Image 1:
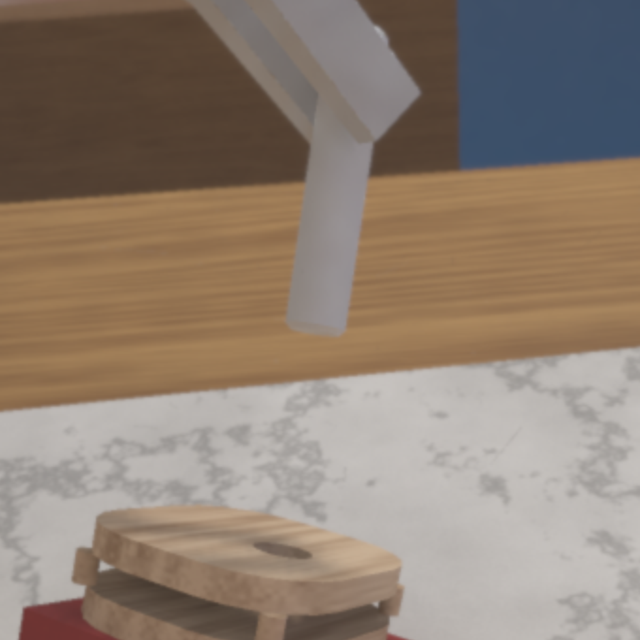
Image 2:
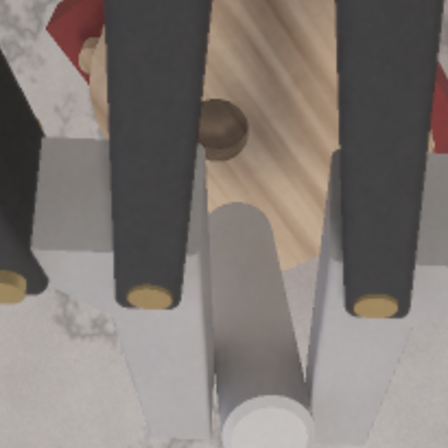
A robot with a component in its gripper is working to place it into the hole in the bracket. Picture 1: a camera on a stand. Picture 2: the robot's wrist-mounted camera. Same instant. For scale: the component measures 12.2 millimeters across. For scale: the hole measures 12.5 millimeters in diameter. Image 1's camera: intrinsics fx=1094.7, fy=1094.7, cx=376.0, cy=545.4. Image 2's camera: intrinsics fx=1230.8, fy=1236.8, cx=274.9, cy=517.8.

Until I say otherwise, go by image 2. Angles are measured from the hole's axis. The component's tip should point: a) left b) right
b
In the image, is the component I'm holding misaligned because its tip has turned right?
No
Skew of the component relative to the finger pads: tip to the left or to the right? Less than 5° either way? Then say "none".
Left
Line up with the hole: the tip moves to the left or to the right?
Left
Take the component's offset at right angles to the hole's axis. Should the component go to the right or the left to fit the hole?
It should go to the left.
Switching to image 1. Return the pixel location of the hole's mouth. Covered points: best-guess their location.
[283, 550]
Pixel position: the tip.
[314, 332]
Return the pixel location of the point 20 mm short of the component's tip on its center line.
[329, 232]
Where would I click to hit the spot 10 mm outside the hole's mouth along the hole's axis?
[292, 503]
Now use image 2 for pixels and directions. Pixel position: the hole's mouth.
[216, 130]
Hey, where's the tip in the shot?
[235, 233]
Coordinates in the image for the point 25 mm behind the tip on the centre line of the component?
[247, 307]
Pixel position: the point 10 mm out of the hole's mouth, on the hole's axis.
[214, 151]
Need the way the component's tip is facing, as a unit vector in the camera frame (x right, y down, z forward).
[-0.10, -0.62, 0.78]
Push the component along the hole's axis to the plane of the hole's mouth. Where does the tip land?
[243, 131]
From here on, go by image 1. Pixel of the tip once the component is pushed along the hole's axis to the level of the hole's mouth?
[274, 544]
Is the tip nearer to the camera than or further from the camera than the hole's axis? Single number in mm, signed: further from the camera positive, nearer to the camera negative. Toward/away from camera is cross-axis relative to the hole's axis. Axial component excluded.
5
